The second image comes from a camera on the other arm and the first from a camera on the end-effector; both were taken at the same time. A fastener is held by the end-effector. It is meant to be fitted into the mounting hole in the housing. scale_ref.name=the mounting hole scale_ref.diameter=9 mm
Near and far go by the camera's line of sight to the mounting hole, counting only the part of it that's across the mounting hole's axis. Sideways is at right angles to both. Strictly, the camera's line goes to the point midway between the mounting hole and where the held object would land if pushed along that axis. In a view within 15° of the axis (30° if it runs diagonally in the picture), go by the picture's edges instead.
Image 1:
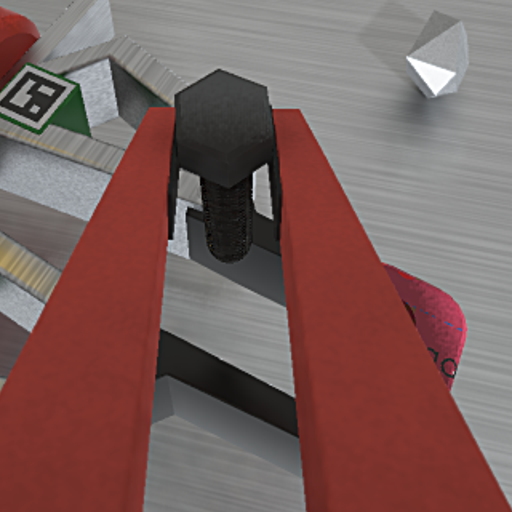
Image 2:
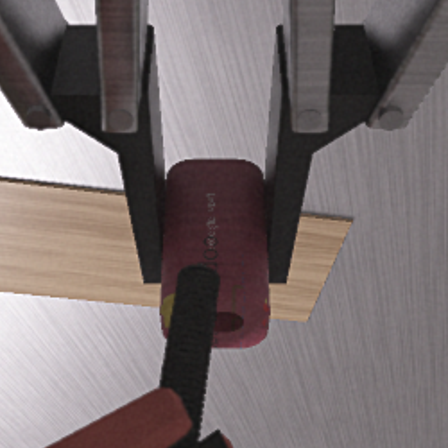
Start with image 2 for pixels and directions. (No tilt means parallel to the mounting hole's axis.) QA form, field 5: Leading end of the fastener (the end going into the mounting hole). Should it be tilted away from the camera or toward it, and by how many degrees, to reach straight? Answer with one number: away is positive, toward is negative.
-2°
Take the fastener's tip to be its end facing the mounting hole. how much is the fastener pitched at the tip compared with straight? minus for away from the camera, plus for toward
-2°
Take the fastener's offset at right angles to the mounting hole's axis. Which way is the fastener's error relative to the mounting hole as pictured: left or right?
Left
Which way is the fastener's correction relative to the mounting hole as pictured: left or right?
Right
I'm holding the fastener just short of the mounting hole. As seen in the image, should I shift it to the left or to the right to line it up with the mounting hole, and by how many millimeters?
To the right, 4.9 mm
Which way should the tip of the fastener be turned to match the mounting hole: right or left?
Left
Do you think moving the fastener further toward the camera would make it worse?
Yes
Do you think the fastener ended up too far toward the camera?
Yes
